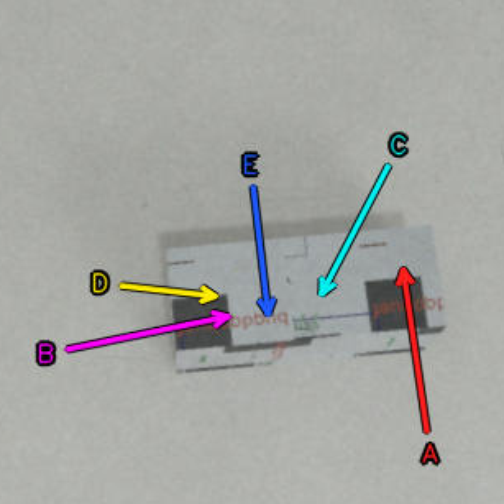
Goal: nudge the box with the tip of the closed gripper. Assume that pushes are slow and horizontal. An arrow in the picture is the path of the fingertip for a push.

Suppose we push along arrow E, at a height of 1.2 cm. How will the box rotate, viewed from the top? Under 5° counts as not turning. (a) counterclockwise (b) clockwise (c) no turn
a

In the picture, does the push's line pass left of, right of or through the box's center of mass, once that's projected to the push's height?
Left of it

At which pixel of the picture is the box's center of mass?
(300, 301)

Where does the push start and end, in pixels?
From (253, 187) to (268, 313)
